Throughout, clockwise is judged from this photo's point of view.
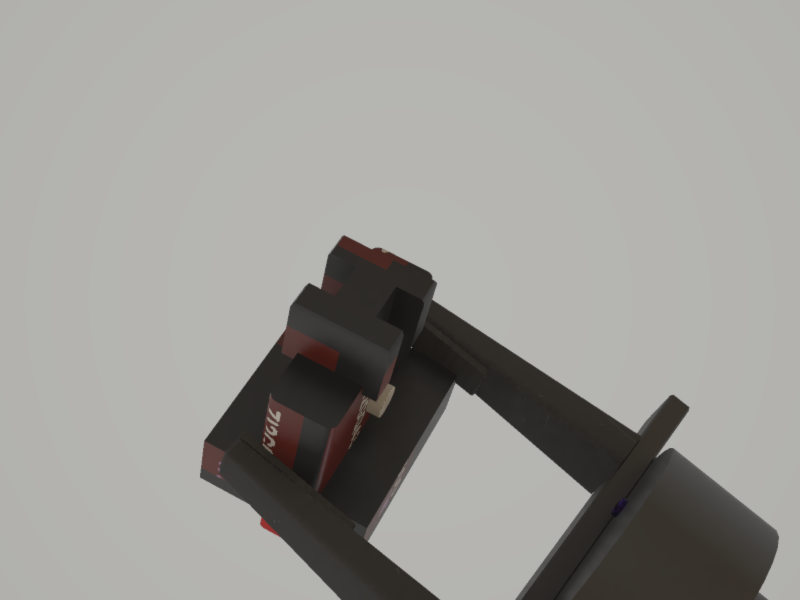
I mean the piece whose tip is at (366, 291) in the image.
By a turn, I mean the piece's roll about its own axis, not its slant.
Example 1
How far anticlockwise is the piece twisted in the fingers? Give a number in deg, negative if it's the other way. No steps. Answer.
9

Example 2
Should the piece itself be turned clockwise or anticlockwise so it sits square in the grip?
clockwise

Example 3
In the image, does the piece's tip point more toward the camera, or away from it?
toward
